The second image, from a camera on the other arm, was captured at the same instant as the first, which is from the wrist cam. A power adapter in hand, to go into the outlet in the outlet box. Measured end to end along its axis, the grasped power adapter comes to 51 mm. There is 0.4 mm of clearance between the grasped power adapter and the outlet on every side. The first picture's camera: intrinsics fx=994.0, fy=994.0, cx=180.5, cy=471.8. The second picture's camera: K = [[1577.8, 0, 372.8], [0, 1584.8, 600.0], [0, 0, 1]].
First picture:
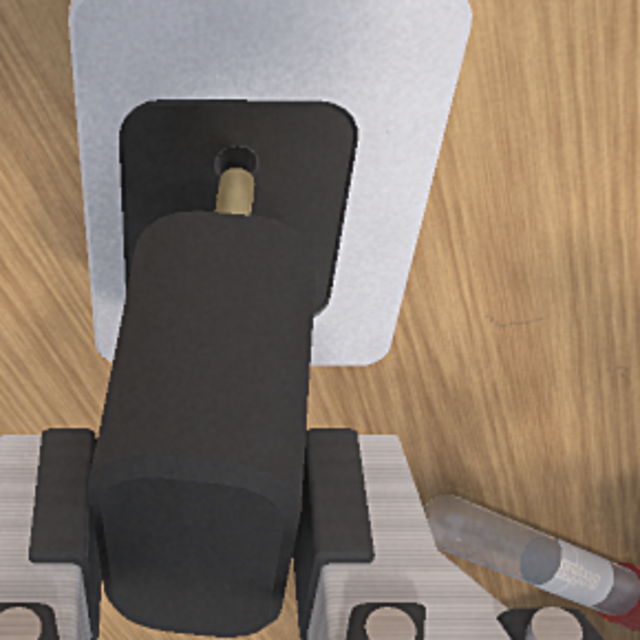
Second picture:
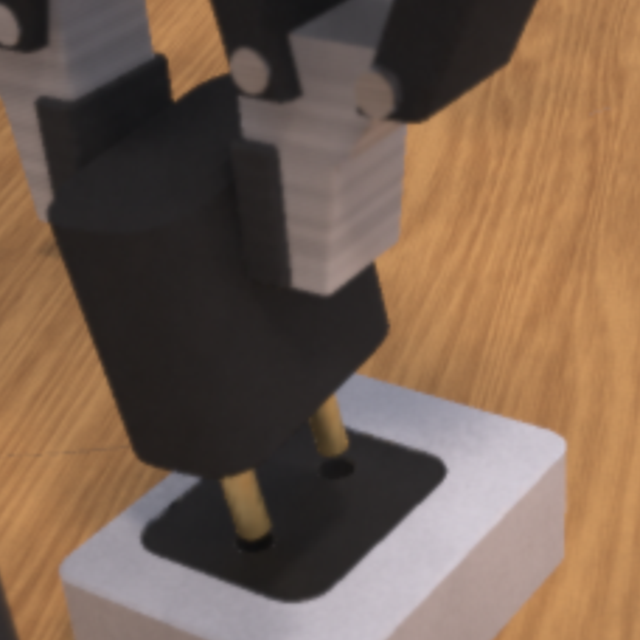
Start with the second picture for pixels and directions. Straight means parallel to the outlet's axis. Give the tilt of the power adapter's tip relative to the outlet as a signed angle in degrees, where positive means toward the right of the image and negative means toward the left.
+9°
